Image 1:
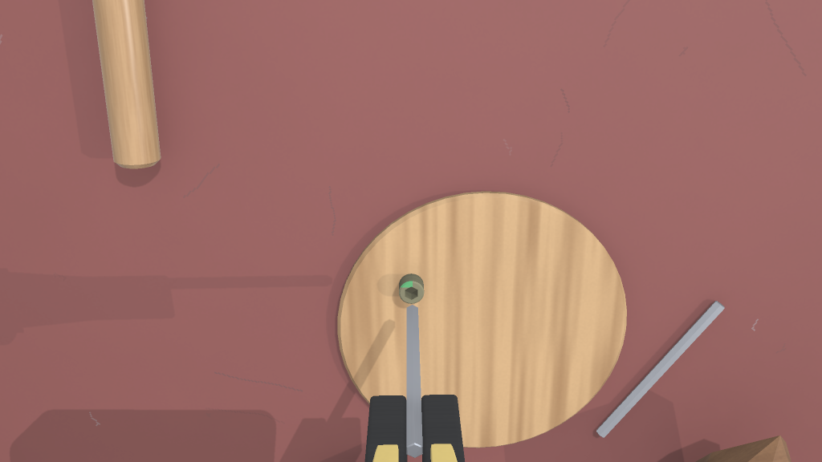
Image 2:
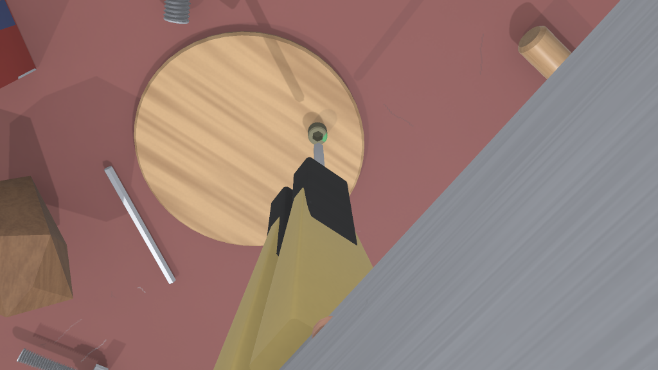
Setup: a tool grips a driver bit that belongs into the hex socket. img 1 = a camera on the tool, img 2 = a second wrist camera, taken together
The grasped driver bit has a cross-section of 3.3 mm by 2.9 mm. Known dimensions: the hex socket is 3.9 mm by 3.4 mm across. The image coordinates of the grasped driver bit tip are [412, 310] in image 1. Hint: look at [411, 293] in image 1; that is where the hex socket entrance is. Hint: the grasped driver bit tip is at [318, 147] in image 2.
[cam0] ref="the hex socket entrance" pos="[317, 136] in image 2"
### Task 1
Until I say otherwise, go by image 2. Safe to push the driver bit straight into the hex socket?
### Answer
Yes. It's lined up and straight, so slide it straight in.
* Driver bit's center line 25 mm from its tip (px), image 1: [413, 365]
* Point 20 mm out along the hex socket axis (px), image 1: [412, 331]
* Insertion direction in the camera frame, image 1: [-0.01, -0.36, 0.93]
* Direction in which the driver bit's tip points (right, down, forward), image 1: [-0.01, -0.36, 0.93]
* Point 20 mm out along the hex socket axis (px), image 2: [319, 158]
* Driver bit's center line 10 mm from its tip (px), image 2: [318, 158]
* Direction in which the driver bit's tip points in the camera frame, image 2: [-0.04, -0.43, 0.90]
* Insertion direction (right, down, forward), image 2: [-0.04, -0.43, 0.90]
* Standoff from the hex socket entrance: 10 mm
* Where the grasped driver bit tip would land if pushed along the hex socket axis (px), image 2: [317, 136]
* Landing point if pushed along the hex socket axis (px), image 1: [412, 292]
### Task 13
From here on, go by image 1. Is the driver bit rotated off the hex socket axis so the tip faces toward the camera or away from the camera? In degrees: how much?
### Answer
0 degrees
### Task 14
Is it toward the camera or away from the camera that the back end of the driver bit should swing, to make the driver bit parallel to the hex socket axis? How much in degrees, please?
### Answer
0 degrees
